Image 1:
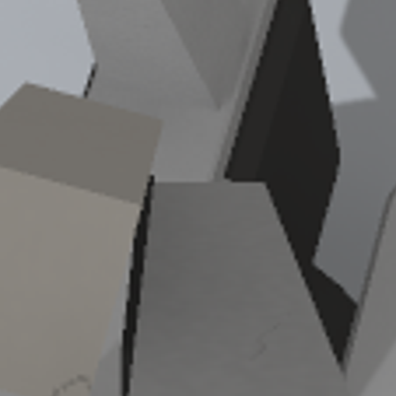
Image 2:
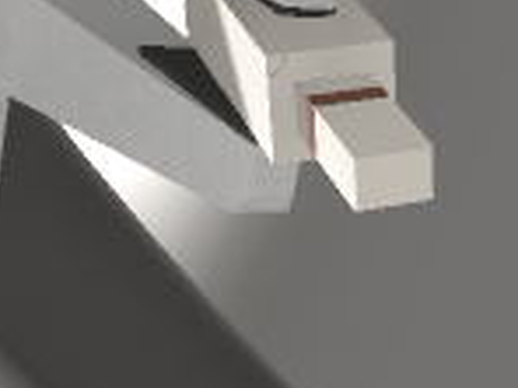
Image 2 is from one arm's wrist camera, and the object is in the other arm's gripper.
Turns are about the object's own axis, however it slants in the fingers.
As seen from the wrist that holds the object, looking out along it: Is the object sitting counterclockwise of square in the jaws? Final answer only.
No
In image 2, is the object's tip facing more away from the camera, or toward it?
Toward
